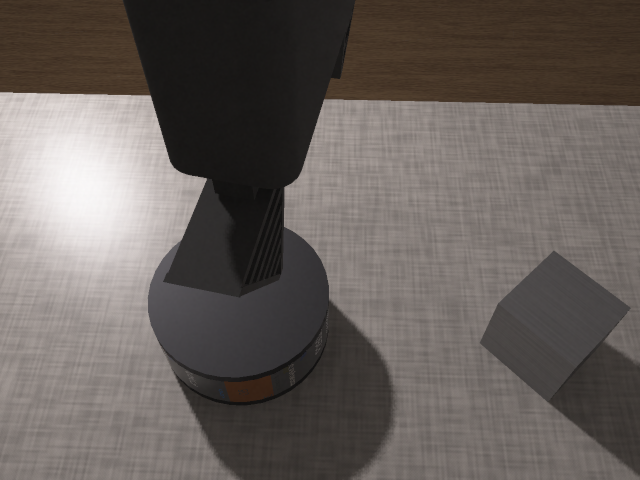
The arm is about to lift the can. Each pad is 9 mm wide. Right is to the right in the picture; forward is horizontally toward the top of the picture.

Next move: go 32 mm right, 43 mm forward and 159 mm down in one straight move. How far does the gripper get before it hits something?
About 159 mm
